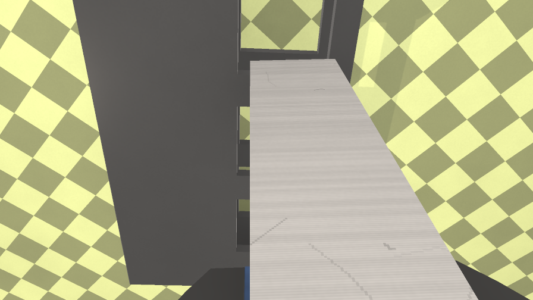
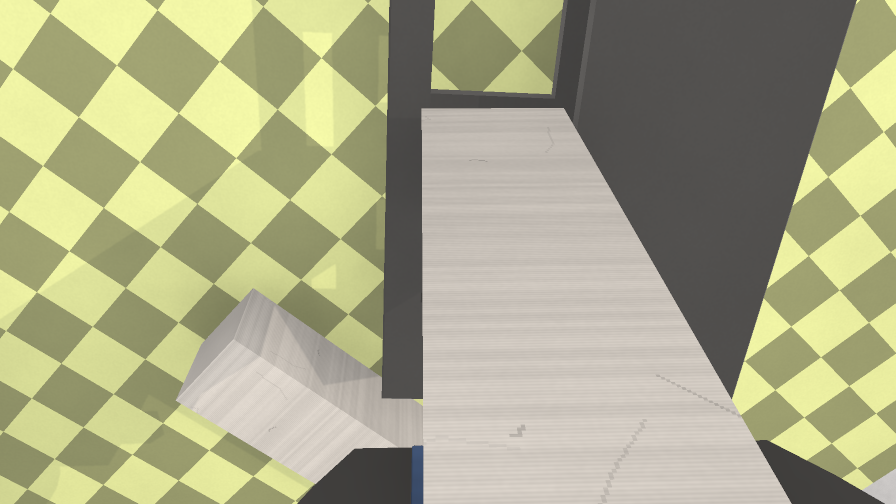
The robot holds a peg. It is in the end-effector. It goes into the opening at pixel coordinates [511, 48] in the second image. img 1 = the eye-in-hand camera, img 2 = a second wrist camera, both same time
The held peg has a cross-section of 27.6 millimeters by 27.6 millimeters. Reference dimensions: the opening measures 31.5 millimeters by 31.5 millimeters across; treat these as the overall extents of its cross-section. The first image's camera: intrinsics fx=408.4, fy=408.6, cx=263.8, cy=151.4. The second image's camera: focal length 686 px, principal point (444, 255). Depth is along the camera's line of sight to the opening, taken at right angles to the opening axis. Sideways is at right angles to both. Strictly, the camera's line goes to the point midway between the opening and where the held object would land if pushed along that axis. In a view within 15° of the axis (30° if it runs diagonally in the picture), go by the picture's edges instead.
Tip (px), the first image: (291, 99)
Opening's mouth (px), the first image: (277, 144)
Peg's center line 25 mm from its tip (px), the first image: (299, 133)
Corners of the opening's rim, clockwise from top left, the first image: (237, 106), (322, 109), (313, 177), (236, 175)
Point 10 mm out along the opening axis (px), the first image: (278, 158)
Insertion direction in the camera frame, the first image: [-0.01, -0.54, 0.84]
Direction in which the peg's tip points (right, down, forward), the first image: [-0.03, -0.50, 0.87]
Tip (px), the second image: (490, 174)
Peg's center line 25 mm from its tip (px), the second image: (503, 231)
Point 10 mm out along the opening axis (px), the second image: (518, 58)
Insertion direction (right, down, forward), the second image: [-0.05, -0.46, 0.89]
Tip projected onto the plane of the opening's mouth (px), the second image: (485, 159)
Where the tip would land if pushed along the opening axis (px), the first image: (290, 88)
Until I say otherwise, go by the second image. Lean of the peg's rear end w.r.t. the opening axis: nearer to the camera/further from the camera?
Further
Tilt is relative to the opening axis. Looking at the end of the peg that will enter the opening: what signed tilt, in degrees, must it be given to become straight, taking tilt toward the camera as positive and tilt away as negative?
-1.8°
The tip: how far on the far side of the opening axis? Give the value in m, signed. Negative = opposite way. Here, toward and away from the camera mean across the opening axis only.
0.0189
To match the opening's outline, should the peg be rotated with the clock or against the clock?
with
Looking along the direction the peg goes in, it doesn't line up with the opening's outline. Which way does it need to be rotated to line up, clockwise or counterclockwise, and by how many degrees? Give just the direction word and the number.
clockwise 3.2
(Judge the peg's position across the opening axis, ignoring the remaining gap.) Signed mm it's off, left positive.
14.3 mm
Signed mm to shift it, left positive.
-14.3 mm
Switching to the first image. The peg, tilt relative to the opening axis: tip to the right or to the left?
Left
